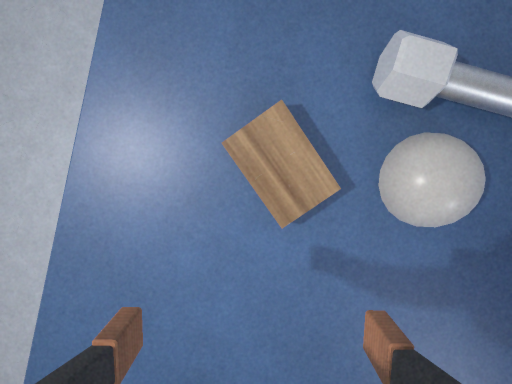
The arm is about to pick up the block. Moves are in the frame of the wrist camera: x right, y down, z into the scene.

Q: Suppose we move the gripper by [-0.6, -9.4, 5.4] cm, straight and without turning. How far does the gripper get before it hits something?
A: All the way

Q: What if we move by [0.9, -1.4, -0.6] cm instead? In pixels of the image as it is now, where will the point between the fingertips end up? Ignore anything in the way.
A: [280, 295]

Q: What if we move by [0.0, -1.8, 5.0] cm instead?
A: [254, 250]

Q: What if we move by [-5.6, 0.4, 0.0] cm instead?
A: [98, 338]

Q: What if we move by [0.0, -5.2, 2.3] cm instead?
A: [253, 183]

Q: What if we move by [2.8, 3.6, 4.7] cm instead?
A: [307, 354]

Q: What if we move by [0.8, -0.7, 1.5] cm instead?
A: [273, 294]

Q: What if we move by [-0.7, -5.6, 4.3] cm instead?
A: [239, 177]
